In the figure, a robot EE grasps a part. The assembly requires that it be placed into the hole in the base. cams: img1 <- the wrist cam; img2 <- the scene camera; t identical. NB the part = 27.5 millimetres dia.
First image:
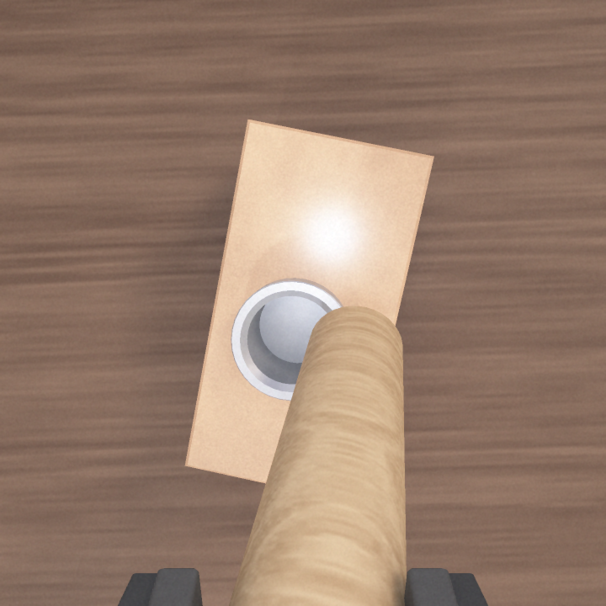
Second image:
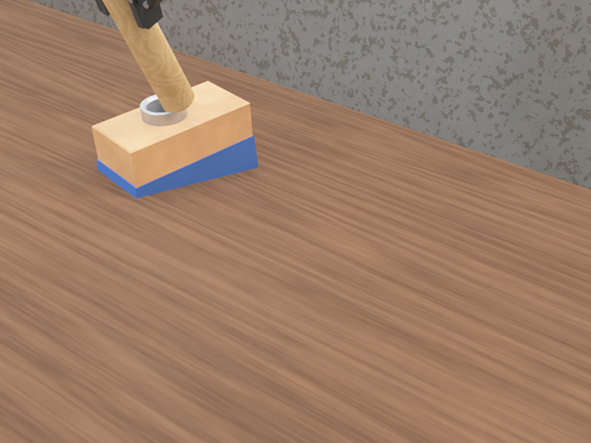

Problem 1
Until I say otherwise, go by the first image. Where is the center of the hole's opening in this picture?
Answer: [291, 341]

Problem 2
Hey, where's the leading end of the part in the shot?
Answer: [355, 344]

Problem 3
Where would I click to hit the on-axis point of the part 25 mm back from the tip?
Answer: [349, 392]

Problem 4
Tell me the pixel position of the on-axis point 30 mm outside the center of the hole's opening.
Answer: [282, 364]

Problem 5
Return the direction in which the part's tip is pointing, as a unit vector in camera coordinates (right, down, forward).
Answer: [0.16, -0.43, 0.89]

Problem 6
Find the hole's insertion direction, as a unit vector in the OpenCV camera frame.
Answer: [0.05, -0.12, 0.99]

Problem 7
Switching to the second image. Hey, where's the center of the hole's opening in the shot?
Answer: [163, 103]

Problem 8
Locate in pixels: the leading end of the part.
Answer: [179, 102]

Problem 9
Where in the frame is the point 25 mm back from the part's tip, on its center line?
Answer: [167, 79]

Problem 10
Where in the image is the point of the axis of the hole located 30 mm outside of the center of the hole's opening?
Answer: [158, 70]

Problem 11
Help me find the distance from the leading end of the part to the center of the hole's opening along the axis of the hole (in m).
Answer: 0.0060 m

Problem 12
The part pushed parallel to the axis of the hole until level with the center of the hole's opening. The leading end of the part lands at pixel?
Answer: [180, 109]

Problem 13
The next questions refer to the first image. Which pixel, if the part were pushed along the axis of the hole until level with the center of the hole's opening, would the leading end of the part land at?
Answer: [355, 340]

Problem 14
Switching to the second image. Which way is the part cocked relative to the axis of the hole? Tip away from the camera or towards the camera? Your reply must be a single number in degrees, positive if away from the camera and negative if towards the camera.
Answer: 8

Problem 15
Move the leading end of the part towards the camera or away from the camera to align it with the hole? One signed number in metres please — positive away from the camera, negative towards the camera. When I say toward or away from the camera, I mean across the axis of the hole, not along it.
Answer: 0.0143

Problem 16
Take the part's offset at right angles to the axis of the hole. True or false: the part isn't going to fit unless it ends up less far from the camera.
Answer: False

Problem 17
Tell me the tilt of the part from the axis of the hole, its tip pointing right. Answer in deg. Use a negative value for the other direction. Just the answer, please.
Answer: 18

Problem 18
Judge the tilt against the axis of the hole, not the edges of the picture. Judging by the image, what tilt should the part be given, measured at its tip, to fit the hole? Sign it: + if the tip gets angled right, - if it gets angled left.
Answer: -18°

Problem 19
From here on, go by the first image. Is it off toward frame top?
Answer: Yes
